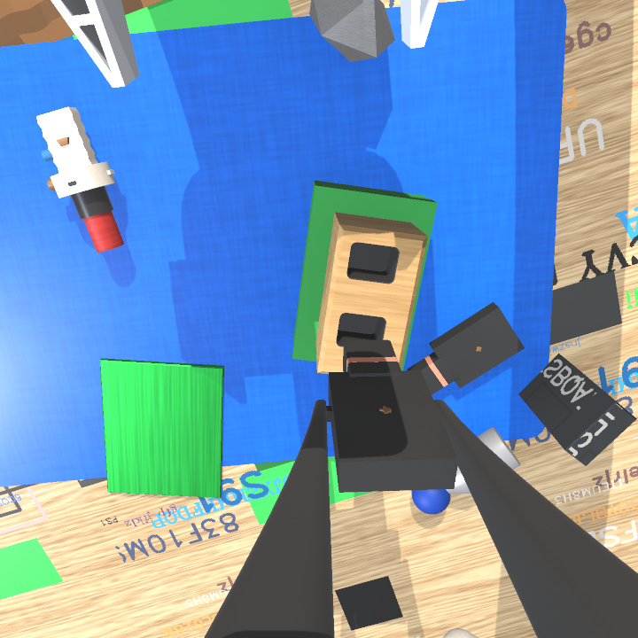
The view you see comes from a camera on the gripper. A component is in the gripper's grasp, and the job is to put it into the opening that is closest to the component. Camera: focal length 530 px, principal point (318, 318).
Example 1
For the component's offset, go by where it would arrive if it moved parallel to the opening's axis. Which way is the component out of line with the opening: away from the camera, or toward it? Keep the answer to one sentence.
It is out of line toward the camera.

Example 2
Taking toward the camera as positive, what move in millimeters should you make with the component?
-4.8 mm

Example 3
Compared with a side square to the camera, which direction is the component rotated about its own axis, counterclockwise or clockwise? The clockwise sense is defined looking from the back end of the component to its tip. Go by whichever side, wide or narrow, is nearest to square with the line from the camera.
clockwise

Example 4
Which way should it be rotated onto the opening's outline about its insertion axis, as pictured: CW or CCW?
CW

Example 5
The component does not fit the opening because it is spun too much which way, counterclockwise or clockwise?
counterclockwise

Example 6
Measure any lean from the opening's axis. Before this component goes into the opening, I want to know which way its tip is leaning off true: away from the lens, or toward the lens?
Toward the lens

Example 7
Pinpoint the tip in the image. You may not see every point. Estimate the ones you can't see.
(366, 354)

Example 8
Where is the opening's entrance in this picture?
(361, 332)

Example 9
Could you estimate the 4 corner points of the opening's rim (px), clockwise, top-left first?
(341, 313), (386, 318), (380, 350), (336, 345)

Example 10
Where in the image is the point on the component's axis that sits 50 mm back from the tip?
(390, 446)

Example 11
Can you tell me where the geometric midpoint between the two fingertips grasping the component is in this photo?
(379, 406)

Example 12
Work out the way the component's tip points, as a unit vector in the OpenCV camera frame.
[-0.05, -0.43, 0.90]

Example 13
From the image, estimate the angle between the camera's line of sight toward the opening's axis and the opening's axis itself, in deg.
21°

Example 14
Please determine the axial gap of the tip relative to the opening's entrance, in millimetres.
35.3 mm

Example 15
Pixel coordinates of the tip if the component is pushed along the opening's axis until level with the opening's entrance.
(357, 321)

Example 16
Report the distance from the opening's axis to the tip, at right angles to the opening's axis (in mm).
4.8 mm

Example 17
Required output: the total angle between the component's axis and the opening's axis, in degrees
7°
